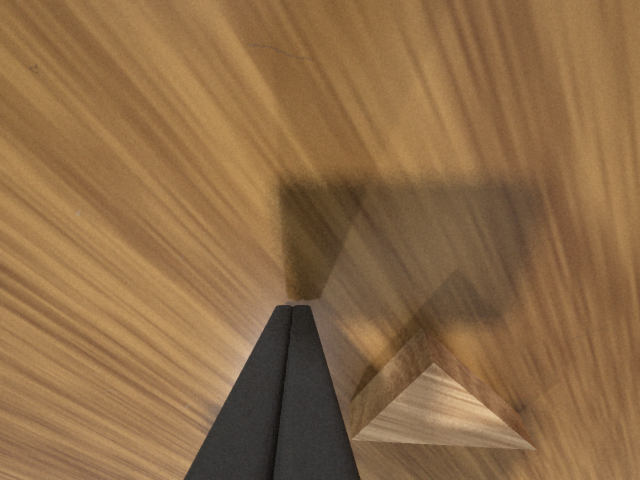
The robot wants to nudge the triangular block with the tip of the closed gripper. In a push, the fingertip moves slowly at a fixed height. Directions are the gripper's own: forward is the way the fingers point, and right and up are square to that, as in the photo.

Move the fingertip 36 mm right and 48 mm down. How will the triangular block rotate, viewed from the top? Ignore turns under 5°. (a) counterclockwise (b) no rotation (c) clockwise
a
